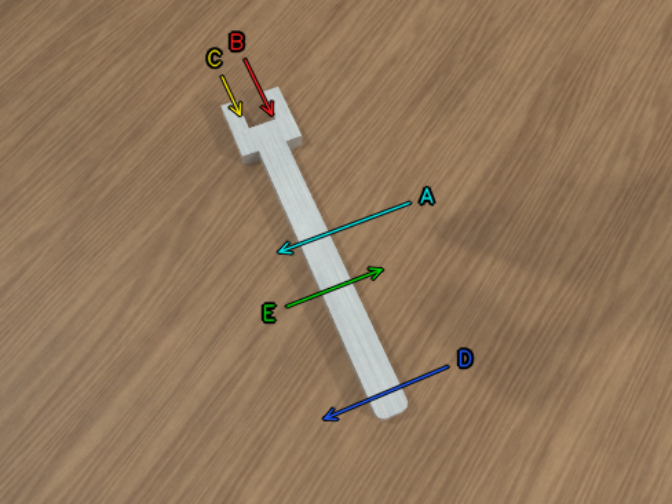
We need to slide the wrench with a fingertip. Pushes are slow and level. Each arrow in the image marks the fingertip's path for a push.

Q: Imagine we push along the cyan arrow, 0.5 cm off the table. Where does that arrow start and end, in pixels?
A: From (409, 202) to (279, 251)

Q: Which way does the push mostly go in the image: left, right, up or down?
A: left

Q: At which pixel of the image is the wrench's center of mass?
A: (306, 225)

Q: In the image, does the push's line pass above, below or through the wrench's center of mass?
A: Below it

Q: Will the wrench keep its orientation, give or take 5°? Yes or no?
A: No
